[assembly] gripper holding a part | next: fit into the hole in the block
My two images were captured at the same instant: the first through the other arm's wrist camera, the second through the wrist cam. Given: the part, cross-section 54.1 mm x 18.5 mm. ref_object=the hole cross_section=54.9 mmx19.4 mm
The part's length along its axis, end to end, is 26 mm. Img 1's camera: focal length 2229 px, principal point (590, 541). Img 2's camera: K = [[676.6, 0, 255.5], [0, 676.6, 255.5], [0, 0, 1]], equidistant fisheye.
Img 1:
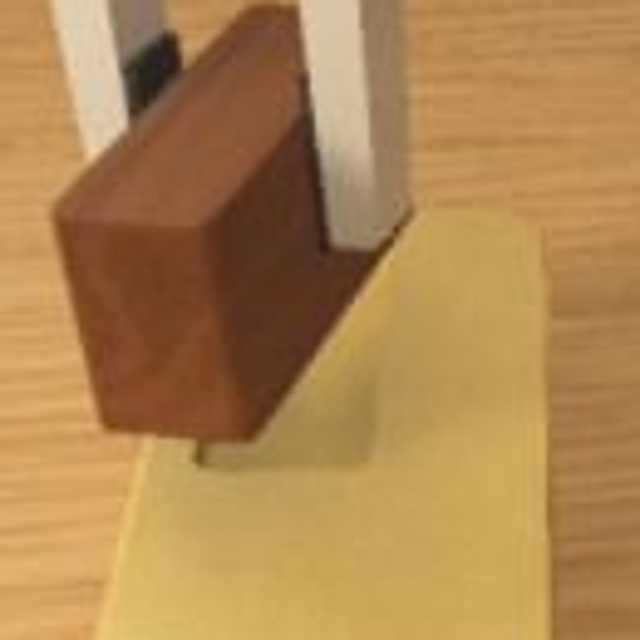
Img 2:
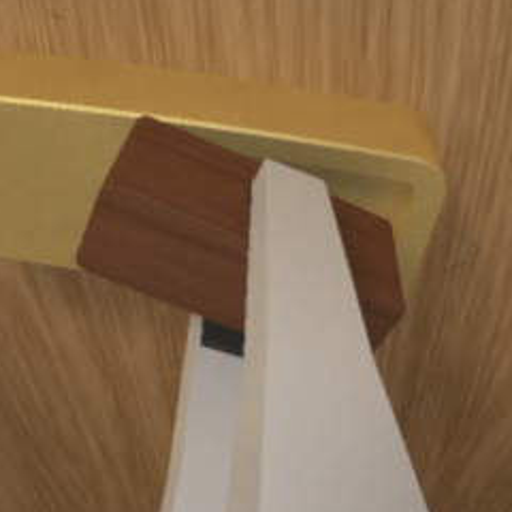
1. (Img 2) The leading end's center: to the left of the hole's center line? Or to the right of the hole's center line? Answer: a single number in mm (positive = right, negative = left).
-4.5

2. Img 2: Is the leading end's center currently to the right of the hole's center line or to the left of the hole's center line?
left

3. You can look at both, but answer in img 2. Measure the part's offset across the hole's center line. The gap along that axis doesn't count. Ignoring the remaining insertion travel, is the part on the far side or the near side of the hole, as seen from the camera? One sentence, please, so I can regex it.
It is on the near side.

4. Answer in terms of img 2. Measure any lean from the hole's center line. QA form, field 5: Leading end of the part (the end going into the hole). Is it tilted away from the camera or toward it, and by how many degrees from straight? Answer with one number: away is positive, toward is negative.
5°

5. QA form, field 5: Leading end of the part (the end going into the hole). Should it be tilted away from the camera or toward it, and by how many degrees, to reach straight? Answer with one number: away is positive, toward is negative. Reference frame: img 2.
-5°

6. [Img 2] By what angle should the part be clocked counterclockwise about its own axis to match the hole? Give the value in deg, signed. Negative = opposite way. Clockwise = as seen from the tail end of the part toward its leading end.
17

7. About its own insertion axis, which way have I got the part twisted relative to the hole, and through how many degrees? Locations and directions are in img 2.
Clockwise, through 17 degrees.

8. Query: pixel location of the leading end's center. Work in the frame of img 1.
(268, 312)

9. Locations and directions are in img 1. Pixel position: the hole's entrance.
(300, 341)

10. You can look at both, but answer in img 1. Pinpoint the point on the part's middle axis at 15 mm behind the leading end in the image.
(247, 194)

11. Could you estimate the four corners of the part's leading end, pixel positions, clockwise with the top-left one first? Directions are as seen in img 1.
(280, 199), (420, 208), (254, 447), (93, 433)

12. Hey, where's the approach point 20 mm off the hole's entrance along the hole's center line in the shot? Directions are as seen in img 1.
(289, 187)

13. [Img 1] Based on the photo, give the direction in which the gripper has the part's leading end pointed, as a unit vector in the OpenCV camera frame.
[0.07, 0.81, 0.58]

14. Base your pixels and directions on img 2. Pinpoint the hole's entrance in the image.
(275, 199)

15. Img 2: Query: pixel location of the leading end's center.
(252, 204)

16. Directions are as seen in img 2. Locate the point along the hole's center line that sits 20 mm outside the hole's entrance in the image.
(268, 264)

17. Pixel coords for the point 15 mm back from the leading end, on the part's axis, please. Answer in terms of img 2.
(246, 249)

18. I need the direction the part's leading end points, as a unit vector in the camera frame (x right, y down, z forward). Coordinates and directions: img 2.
[0.07, -0.59, 0.81]

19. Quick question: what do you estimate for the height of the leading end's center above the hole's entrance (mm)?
6.6

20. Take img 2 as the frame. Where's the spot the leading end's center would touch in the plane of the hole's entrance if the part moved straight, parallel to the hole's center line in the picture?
(255, 185)

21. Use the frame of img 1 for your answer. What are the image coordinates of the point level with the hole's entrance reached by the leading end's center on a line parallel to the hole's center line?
(272, 361)
